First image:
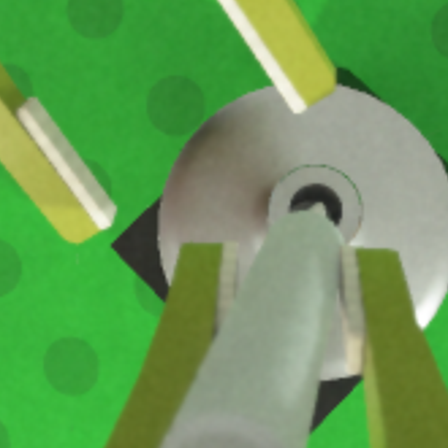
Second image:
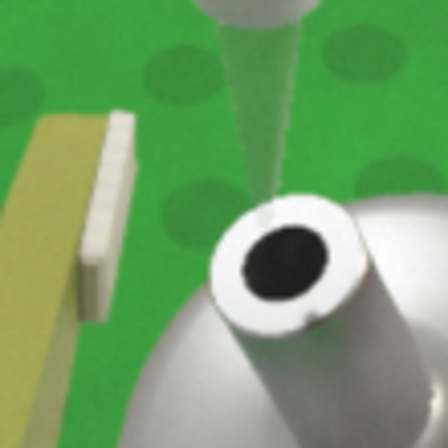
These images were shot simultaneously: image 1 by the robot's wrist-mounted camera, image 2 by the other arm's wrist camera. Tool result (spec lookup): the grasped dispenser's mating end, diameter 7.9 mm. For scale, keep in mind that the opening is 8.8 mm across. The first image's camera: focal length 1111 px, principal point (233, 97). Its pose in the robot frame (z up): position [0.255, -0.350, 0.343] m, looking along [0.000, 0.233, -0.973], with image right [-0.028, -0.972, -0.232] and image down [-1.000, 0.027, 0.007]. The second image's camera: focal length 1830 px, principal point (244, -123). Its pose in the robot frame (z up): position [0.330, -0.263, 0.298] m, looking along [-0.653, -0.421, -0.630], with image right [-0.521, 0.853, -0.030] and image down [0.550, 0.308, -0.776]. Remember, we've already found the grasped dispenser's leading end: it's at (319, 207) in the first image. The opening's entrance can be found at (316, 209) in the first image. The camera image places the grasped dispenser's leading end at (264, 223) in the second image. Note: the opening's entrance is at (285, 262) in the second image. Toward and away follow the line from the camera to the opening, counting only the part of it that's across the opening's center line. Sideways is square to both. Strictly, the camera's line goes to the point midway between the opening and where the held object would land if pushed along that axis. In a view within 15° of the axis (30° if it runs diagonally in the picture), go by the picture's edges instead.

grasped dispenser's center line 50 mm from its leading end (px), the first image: (285, 305)
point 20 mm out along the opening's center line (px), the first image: (322, 195)
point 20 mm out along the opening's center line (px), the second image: (214, 134)
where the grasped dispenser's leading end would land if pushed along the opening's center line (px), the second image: (284, 259)
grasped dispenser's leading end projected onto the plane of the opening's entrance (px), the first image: (317, 211)
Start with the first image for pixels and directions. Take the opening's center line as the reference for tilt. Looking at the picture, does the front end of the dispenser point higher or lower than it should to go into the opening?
higher
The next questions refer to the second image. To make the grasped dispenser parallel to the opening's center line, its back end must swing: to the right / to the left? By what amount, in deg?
left, 20.3 degrees
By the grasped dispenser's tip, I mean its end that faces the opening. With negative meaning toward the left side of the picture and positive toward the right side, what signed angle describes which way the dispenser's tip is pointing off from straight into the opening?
-20.3°
